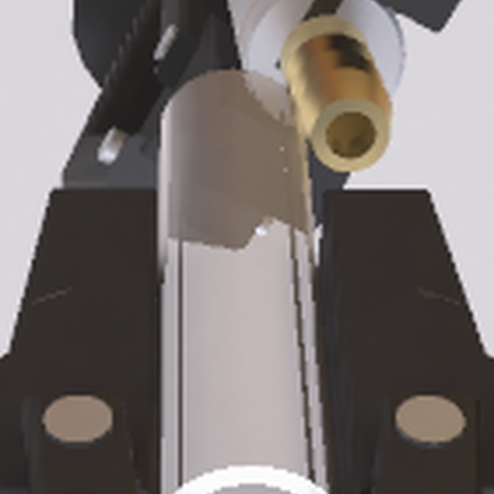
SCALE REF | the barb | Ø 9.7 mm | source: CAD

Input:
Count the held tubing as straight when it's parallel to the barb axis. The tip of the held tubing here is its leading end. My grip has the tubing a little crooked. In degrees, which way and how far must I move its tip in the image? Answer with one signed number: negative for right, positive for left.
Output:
5°
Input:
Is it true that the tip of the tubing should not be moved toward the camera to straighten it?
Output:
Yes
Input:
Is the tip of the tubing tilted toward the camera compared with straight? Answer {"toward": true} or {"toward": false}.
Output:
{"toward": true}
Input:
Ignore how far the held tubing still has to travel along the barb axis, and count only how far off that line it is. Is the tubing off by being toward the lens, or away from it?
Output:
Toward the lens, 4.5 mm.
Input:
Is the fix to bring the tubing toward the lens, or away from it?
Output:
Away from the lens, 4.5 mm.
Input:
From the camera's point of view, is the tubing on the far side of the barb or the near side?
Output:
The near side
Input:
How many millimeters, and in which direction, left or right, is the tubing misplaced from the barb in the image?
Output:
10.6 mm, left
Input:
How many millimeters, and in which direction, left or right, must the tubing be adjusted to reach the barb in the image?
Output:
10.6 mm, right
